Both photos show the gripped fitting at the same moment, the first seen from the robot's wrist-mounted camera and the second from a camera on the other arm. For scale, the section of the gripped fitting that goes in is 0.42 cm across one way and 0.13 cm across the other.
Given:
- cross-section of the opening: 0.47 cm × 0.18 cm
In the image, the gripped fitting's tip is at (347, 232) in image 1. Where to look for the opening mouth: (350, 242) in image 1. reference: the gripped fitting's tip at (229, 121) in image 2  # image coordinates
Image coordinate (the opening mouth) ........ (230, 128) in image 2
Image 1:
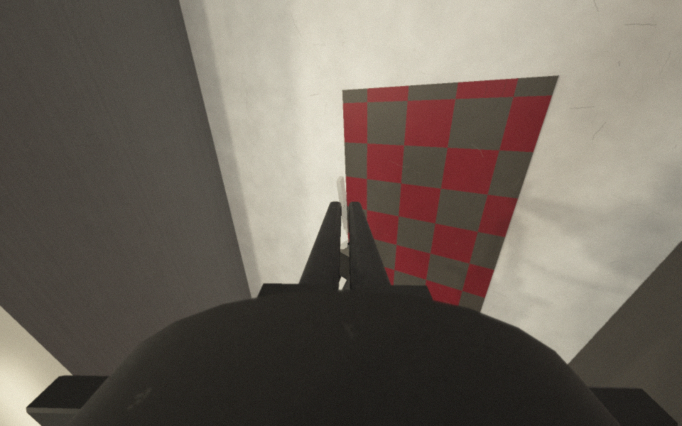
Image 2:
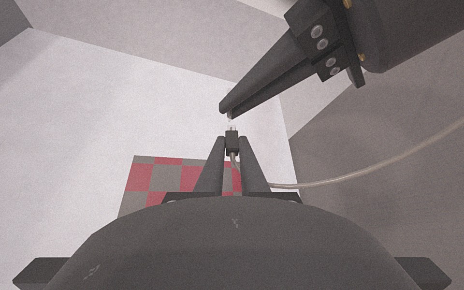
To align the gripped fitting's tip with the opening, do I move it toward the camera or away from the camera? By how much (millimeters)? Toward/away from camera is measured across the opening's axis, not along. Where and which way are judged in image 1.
0 mm
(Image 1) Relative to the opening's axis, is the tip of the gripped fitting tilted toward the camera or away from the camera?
away
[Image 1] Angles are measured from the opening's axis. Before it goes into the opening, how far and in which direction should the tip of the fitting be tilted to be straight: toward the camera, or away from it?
7° toward the camera
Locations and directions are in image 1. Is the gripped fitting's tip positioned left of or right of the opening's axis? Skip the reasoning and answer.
left
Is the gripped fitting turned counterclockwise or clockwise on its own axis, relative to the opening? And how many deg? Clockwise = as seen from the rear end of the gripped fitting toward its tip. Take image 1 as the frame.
Can't tell exactly from this view: somewhere between 7 deg clockwise and 50 deg counterclockwise. A closer look or another angle would help.
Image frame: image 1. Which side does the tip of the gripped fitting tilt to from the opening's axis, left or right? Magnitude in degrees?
5 deg right
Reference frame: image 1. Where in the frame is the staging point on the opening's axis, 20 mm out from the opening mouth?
(349, 212)
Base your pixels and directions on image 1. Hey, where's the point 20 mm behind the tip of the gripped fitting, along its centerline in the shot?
(343, 203)
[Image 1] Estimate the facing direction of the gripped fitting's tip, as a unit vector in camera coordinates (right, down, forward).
[0.13, 0.82, 0.56]
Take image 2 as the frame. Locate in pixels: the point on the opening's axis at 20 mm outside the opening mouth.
(229, 110)
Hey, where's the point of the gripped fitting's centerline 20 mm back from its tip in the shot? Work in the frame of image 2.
(229, 102)
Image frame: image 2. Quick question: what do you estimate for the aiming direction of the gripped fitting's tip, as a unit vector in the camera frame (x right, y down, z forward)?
[0.03, 0.93, -0.36]
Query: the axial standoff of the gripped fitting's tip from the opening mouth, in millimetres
7
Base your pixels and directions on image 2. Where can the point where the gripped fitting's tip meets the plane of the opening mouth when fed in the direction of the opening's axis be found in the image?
(229, 127)
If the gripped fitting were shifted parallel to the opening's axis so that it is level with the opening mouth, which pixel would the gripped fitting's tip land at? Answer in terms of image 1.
(348, 242)
